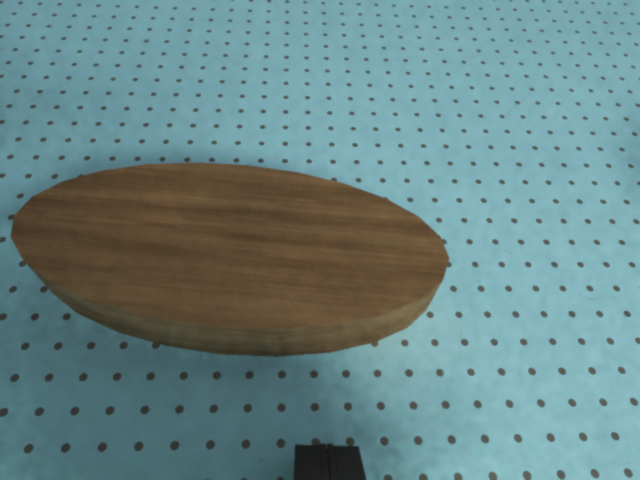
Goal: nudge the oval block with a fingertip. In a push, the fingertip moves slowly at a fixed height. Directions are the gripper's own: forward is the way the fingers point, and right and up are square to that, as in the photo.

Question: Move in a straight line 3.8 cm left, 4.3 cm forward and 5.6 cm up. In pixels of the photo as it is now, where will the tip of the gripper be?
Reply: [228, 263]

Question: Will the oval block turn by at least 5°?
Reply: No

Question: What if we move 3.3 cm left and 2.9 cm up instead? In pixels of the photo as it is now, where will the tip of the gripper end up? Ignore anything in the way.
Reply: [222, 368]
